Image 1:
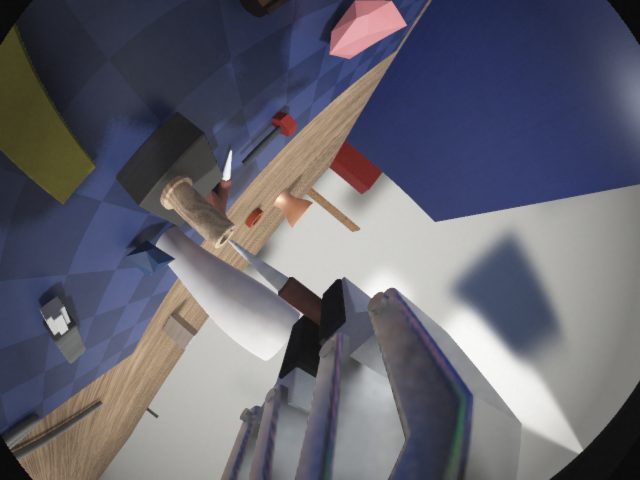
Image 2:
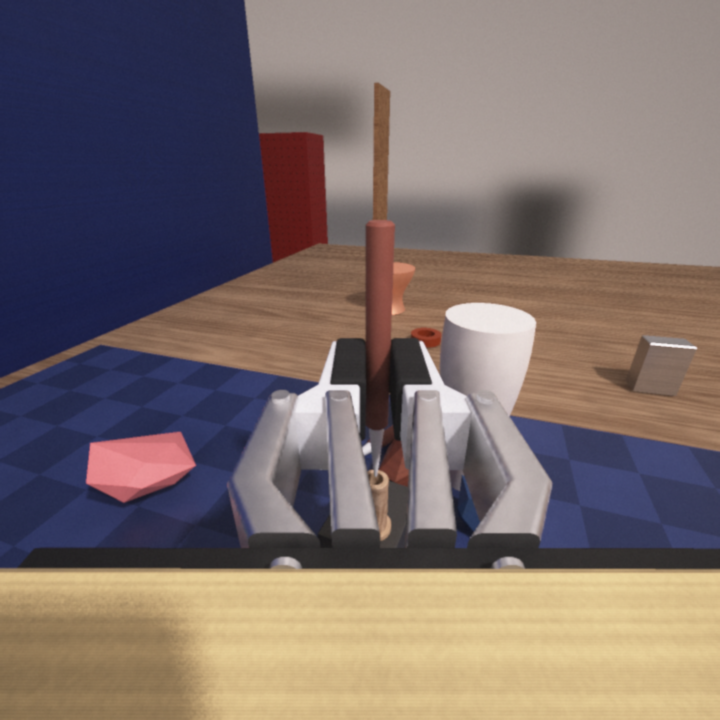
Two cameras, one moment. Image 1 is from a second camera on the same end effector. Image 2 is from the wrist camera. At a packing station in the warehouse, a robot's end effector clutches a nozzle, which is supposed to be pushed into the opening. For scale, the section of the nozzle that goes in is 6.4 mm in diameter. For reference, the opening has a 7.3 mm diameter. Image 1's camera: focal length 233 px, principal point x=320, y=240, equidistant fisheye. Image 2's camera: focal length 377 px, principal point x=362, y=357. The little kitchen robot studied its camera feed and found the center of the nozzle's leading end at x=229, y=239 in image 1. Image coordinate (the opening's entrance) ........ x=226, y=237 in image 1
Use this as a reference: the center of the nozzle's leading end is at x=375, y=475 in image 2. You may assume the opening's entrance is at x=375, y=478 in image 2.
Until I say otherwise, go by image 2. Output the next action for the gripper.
It's lined up and straight, so guide it straight in.

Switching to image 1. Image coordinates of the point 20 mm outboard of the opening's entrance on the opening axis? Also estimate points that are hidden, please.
x=267, y=271

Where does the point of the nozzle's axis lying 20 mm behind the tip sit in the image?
x=270, y=274

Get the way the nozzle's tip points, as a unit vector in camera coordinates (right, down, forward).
[-0.77, -0.63, -0.09]

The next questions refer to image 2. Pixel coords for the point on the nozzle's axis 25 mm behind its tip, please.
x=376, y=427

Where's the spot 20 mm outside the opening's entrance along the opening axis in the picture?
x=375, y=441

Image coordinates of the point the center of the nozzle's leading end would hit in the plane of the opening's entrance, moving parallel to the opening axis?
x=375, y=478

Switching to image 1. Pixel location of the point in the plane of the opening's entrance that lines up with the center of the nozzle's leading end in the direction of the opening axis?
x=226, y=237

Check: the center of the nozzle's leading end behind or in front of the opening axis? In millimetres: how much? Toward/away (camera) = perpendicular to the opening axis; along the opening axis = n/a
0 mm
